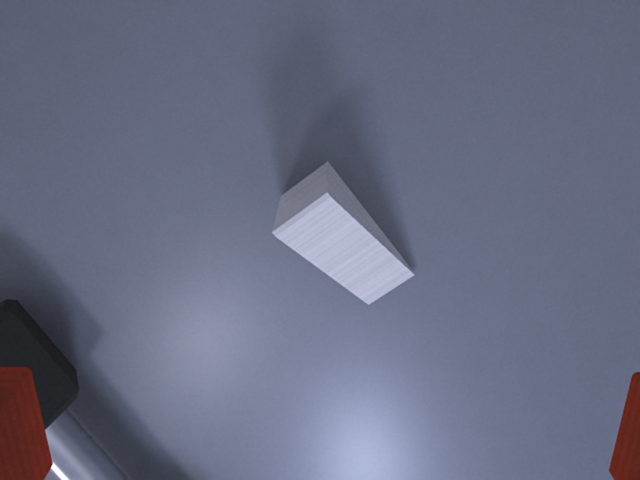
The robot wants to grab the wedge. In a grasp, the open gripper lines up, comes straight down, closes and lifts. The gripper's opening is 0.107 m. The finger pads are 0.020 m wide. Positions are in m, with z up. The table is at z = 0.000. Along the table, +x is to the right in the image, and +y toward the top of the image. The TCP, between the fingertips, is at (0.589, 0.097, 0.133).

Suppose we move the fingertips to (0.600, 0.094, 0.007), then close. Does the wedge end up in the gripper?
Yes

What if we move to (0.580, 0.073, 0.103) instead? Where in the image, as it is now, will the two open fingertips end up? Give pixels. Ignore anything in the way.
(80, 413) and (508, 417)

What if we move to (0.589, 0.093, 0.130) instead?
(54, 420) and (607, 425)

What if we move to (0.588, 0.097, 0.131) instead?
(43, 410) and (608, 415)

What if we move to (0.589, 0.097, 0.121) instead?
(70, 378) and (591, 383)
